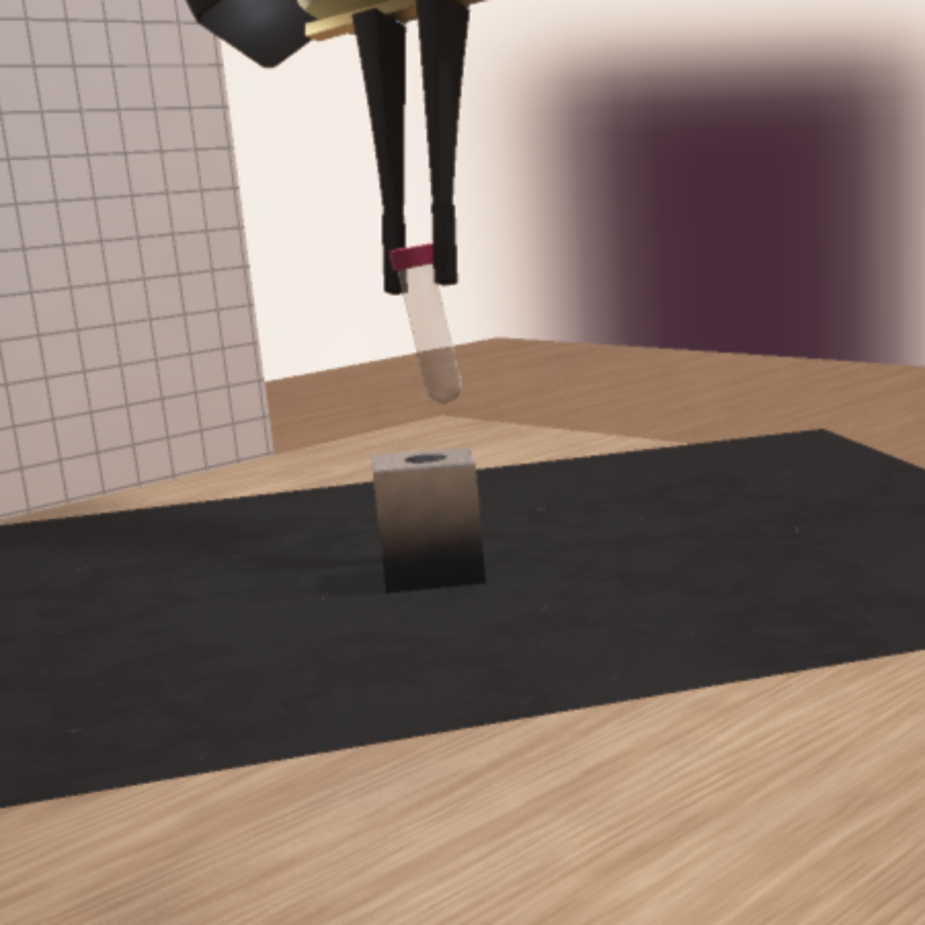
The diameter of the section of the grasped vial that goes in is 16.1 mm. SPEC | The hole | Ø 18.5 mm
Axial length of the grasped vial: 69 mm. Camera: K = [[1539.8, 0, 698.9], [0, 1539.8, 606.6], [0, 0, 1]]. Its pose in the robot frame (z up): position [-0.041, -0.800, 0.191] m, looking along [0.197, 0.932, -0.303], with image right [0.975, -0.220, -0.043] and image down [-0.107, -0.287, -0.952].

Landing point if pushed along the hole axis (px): (451, 444)
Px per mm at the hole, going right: 2.3
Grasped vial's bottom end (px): (447, 402)
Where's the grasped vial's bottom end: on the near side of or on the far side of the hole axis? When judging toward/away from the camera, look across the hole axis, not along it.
Far side
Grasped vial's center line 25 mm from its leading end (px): (434, 346)
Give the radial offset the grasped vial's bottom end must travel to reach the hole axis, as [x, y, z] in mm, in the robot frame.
[-13.0, -26.7, 0.0]
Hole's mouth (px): (425, 458)
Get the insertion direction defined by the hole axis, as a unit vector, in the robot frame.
[0.00, 0.00, -1.00]
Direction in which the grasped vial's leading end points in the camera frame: [0.18, 0.94, 0.28]
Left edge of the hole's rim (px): (403, 460)
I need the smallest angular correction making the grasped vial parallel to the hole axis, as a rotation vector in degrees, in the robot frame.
[3, 8, 0]
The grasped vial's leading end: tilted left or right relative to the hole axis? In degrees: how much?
8° right
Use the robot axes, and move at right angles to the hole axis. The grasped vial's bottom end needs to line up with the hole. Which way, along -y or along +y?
-y
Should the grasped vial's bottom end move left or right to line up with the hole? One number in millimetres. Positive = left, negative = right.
12
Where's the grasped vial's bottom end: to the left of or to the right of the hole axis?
Right
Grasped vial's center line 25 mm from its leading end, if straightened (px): (442, 346)
